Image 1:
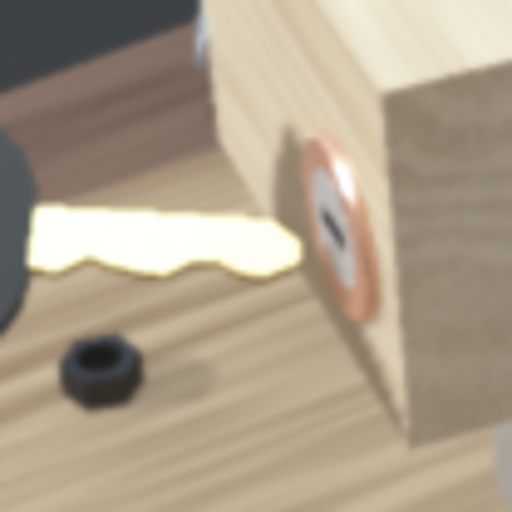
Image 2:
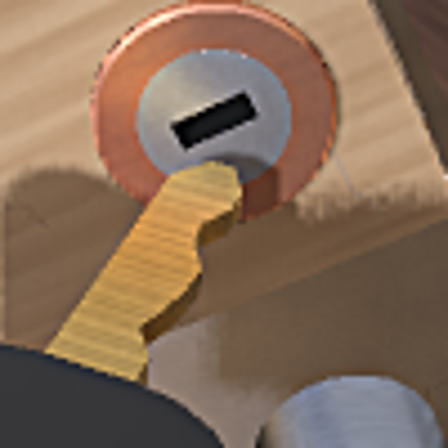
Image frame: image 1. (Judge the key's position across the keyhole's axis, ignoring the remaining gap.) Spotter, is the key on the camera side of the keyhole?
No
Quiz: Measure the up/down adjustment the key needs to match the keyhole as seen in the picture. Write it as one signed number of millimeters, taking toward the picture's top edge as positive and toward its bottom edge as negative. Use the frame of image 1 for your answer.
+1.8 mm
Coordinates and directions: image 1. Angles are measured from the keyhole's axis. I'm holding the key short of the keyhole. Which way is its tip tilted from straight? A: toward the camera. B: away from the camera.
A
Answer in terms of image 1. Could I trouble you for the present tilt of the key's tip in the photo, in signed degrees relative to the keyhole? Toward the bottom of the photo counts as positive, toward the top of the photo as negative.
+18.0°
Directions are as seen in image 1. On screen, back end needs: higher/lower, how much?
Lower, 18.0°
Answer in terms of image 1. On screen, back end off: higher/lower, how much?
Higher, 18.0°
